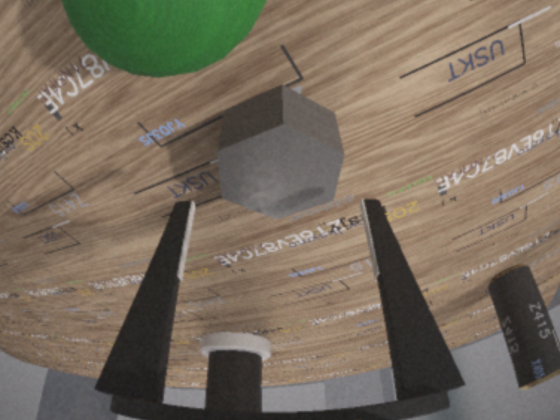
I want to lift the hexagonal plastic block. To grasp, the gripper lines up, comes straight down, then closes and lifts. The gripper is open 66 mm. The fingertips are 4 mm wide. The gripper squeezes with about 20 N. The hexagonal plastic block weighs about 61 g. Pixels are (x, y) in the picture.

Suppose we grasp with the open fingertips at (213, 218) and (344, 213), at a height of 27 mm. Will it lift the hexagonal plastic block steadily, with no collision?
No.
